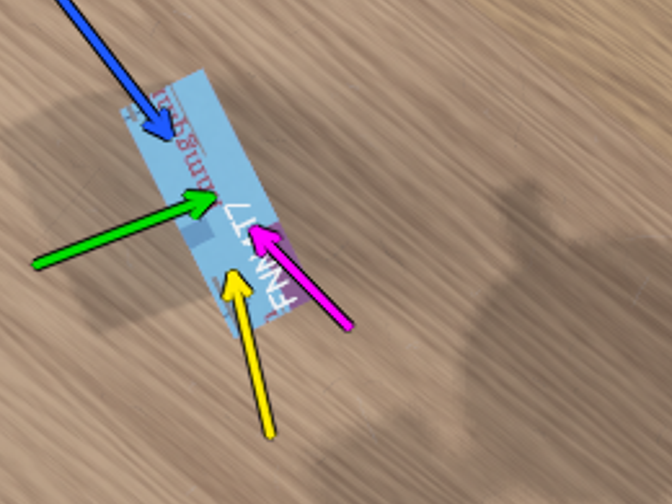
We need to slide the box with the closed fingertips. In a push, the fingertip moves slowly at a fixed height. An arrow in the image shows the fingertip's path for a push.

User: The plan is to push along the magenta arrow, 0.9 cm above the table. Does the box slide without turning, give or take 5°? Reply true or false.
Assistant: true
